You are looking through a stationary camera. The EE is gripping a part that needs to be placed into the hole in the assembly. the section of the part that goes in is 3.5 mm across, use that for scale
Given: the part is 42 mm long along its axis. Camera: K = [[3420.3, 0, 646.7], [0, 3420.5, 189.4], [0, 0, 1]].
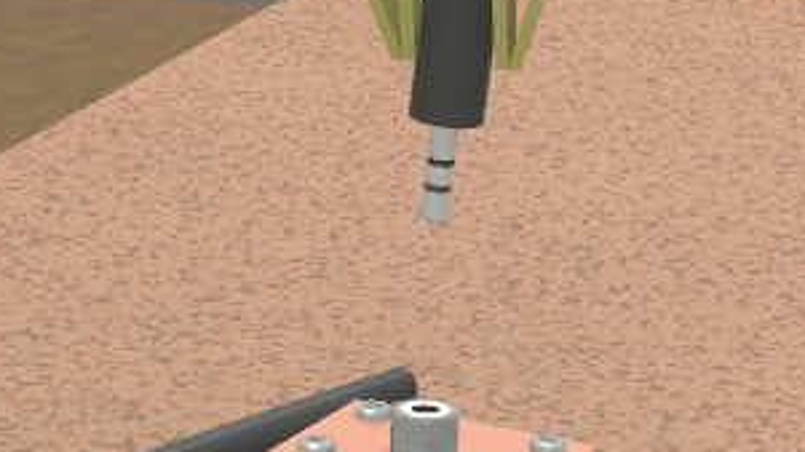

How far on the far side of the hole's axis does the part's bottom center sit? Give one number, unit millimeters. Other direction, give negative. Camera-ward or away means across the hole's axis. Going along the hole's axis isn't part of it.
-1.1
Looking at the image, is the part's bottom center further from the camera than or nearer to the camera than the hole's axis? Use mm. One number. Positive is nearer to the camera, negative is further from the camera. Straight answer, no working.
1.1
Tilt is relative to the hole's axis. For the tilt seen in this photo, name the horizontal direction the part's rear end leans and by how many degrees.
Right, 4°
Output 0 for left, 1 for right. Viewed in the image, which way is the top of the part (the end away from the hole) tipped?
1
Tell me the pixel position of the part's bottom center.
[433, 219]
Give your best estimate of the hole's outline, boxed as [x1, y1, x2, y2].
[410, 404, 440, 414]
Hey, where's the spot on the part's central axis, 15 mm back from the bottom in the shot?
[447, 110]
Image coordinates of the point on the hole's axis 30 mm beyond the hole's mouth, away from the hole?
[436, 192]
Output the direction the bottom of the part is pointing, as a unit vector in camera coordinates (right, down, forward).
[-0.14, 0.95, 0.29]
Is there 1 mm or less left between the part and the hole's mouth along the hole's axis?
no
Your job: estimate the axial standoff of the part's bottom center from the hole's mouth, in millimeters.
26.6
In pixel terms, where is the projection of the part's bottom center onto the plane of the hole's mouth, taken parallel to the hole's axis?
[424, 411]
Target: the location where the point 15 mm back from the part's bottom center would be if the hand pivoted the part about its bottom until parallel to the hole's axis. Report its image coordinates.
[438, 108]
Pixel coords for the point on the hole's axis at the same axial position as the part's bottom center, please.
[434, 217]
